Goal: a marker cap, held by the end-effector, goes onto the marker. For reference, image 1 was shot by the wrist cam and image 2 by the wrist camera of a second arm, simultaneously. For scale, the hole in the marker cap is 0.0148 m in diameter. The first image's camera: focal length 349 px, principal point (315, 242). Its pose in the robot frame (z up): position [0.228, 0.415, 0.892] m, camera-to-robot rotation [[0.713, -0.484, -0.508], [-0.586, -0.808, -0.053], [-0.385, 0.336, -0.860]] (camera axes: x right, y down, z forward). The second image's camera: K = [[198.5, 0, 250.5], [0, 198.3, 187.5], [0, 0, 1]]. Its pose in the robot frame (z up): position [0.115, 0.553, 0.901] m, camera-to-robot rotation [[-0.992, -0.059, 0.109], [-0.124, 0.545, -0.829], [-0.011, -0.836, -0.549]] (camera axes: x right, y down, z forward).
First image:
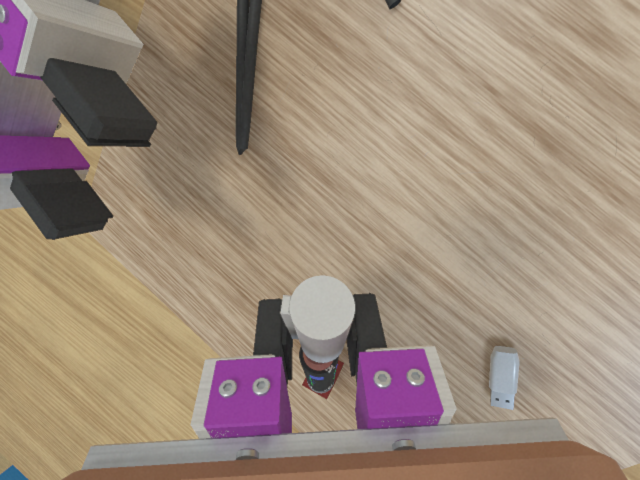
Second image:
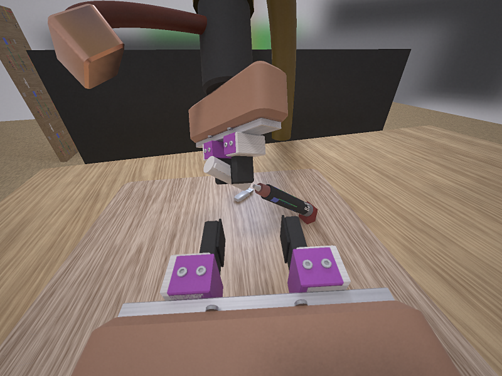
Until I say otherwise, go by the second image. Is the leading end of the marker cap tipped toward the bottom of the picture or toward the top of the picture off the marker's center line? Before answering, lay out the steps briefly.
Leading end at (246, 183)
30 mm back along its center line: (224, 172)
If it were straight, that would be at (223, 173)
The difference has a component of 1.2 px toward the top of the picture
At about 1.03 px/mm, that's 1.2 / 1.03 = 1.2 mm
Its tail end leans asin(1.2 / 30) = 2° that way, so its leading end points toward the bottom of the picture
Answer: Down

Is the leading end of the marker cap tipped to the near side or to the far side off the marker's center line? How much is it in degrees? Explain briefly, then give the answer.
Leading end at (246, 183)
30 mm back along its center line: (224, 172)
If it were straight, that would be at (223, 173)
The difference has a component of 0.2 px to the far side
At about 0.52 px/mm, that's 0.2 / 0.52 = 0.4 mm
Its tail end leans asin(0.4 / 30) = 1° that way, so its leading end points to the near side
Answer: 1 degree to the near side
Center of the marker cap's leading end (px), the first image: (322, 339)
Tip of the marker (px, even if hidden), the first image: (318, 345)
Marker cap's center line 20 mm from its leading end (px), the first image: (322, 328)
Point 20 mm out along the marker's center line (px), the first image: (317, 333)
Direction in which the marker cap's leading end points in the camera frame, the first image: [0.02, 0.43, 0.90]
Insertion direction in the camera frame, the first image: [0.02, 0.47, 0.88]
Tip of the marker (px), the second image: (253, 186)
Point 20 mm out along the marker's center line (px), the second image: (240, 179)
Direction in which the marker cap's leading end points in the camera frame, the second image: [0.71, 0.35, 0.62]
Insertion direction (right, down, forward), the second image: [0.71, 0.31, 0.63]
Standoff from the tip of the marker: 9.5 mm
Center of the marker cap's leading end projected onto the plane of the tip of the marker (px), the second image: (252, 186)
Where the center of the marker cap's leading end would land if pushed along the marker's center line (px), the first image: (322, 344)
